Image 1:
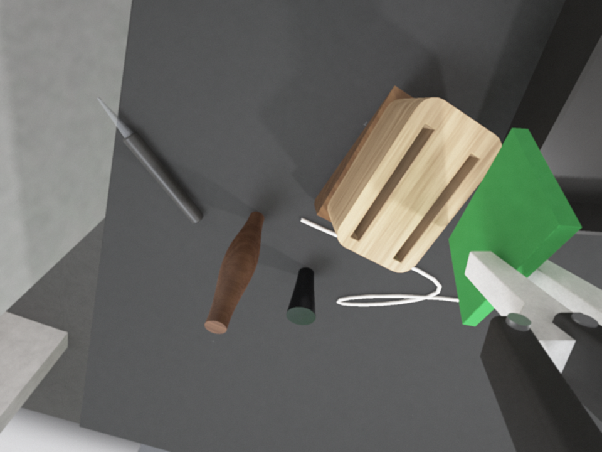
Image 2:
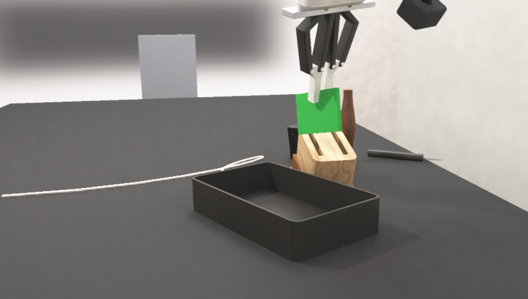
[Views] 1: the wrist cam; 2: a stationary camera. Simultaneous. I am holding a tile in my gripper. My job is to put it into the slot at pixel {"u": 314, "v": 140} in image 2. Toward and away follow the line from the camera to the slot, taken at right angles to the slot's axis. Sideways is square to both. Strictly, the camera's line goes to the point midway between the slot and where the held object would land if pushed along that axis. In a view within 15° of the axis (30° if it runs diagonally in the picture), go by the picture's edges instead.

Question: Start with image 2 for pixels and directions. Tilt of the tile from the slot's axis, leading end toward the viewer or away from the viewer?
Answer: toward
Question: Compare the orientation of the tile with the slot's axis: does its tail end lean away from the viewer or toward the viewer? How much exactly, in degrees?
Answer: away, 29°
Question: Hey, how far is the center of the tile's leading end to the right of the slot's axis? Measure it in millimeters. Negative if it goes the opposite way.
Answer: 5
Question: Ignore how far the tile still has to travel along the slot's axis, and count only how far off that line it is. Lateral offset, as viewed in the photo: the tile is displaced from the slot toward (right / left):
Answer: Right
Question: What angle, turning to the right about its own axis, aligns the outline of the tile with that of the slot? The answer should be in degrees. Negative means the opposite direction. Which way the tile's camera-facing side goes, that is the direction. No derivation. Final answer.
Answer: -29
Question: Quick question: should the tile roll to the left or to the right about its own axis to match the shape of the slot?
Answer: left
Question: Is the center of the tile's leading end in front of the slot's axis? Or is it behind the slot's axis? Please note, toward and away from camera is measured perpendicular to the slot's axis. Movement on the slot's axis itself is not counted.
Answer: in front
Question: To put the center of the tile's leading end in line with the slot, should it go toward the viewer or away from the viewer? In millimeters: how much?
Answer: away, 17 mm
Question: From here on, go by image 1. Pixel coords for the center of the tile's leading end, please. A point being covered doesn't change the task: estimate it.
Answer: [480, 194]
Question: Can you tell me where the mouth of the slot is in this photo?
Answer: [433, 211]
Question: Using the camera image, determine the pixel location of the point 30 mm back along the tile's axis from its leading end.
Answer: [495, 247]
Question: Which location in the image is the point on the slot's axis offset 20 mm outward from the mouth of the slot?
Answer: [453, 226]
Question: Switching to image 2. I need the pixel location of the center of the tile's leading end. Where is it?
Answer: [319, 133]
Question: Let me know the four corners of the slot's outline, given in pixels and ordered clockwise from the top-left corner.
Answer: [305, 127], [309, 127], [323, 155], [318, 155]
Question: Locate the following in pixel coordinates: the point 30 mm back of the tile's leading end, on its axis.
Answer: [317, 106]
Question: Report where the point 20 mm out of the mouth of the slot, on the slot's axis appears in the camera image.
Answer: [315, 126]
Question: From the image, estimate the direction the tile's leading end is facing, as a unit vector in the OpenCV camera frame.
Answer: [0.07, 1.00, 0.02]
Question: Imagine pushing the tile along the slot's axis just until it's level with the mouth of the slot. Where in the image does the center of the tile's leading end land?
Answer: [317, 148]
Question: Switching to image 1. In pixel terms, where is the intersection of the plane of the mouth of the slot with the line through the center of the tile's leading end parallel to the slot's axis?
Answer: [456, 183]
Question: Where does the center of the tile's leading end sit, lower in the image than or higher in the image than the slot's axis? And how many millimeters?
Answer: higher, 18 mm
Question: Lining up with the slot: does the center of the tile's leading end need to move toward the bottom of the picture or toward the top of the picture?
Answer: down
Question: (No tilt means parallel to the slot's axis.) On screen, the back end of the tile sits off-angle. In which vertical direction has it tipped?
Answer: Down
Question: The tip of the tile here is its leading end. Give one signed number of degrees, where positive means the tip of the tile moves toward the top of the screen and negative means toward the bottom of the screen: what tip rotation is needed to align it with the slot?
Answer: -30
